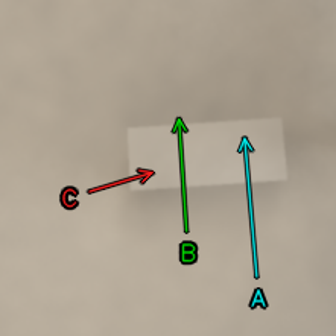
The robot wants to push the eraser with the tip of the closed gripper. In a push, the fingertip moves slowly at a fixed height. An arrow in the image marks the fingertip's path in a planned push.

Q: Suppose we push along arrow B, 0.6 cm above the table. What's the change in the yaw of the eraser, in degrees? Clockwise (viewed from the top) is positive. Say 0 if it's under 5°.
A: 47
